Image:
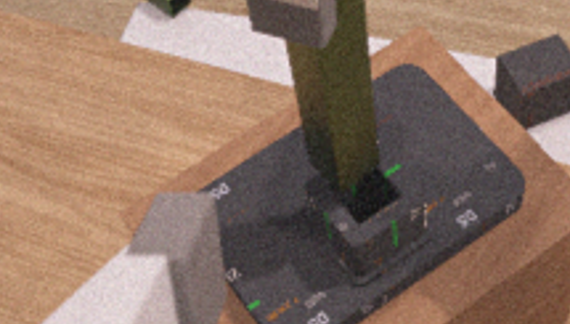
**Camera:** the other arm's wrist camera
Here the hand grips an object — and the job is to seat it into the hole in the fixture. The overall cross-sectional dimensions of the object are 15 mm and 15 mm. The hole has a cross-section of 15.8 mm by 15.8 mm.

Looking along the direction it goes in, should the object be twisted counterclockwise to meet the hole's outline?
No.
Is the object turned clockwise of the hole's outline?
No.
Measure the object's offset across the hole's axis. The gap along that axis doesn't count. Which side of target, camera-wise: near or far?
Far.
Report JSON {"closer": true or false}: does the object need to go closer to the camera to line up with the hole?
{"closer": true}
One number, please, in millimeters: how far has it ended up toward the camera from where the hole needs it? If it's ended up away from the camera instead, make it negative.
-1.8 mm
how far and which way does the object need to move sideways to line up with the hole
4.5 mm right
